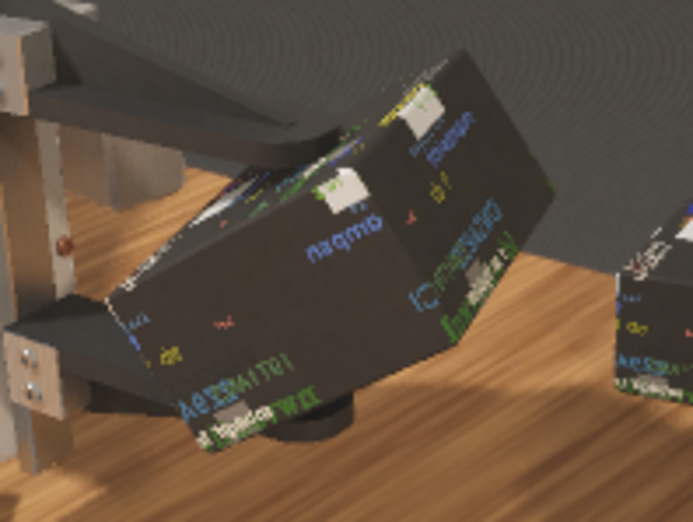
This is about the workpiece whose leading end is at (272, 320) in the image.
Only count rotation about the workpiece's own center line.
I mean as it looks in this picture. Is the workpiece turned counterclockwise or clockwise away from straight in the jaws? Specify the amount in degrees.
Counterclockwise, 31°
